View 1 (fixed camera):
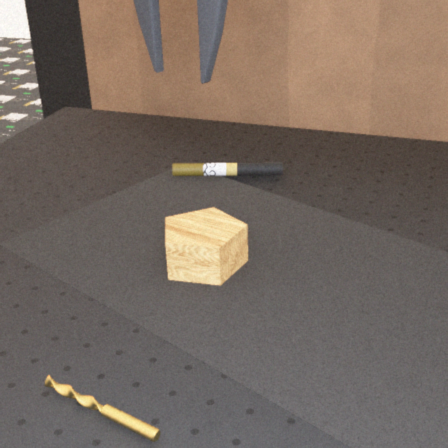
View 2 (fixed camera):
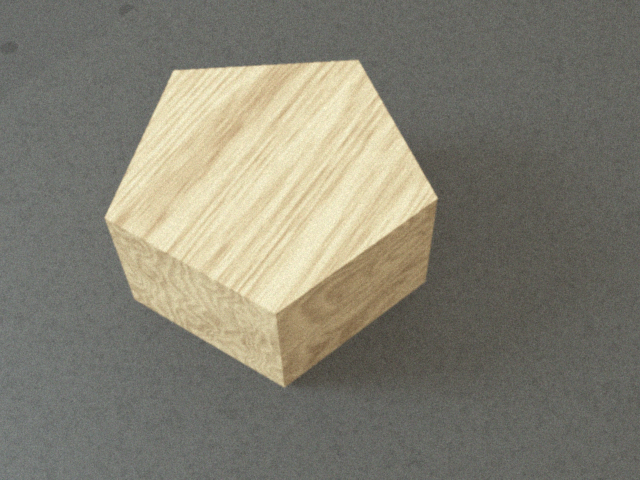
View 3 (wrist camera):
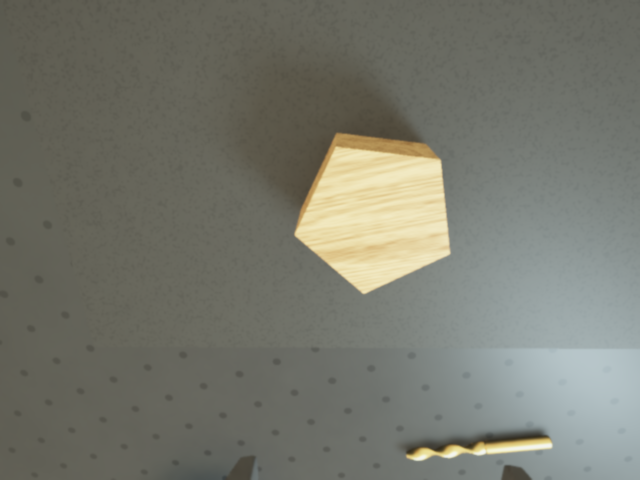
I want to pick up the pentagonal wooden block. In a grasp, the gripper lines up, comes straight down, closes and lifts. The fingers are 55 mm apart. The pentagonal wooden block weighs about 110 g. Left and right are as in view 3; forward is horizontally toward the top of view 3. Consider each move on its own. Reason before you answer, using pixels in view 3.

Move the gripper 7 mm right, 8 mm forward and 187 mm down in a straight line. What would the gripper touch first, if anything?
Path of the gripper's tip: (378, 471) to (367, 194)
Height above the table: 188 mm to 1 mm
After 148 mm, a finger hits the pentagonal wooden block at (423, 226).
Answer: The pentagonal wooden block

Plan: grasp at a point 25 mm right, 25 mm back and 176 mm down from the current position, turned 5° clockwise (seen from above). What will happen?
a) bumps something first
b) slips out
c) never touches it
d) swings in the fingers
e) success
Open fingertips: (349, 248) and (439, 257)
Their height above the table: 12 mm
Way in: a finger hits the pentagonal wooden block at (348, 263).
Answer: a
